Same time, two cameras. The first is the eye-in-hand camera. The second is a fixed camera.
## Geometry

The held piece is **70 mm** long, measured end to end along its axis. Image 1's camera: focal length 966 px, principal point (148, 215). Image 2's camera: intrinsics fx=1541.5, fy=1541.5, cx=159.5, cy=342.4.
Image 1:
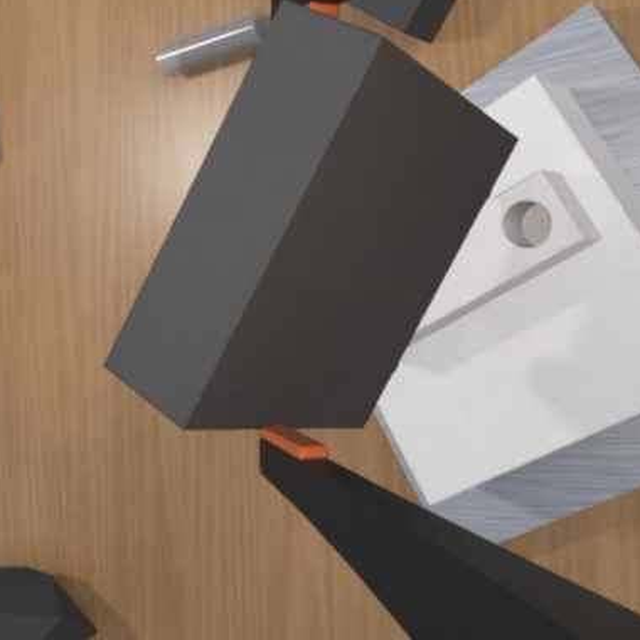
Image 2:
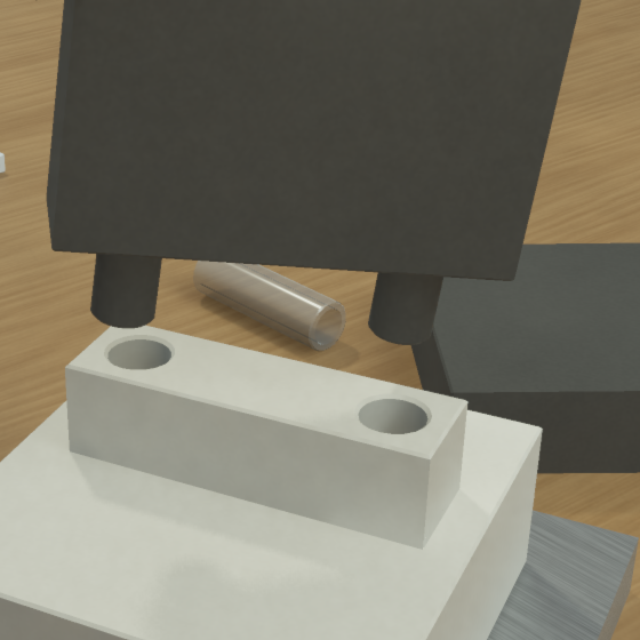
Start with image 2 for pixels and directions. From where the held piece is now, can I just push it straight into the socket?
No. Swing the held piece's back end 7° left and 4° to the near side, pivoting on its leading end. Turn it 33° clockwise, as seen from its back end. Then slide it straight in.
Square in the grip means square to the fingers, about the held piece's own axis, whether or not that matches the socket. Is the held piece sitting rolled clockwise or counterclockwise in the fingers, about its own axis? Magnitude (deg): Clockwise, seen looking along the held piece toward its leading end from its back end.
25° clockwise
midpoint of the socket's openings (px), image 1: (443, 272)
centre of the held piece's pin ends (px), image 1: (425, 273)
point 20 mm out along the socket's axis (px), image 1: (401, 274)
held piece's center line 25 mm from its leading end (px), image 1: (371, 256)
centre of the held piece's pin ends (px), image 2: (262, 324)
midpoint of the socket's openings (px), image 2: (261, 381)
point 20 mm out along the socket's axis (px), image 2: (264, 247)
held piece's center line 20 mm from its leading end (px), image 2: (285, 183)
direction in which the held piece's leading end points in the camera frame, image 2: [-0.12, 0.89, 0.44]
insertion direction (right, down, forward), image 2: [0.02, 0.87, 0.49]
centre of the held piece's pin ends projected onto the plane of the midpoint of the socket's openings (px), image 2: (261, 381)
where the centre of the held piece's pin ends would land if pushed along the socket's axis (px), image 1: (443, 272)
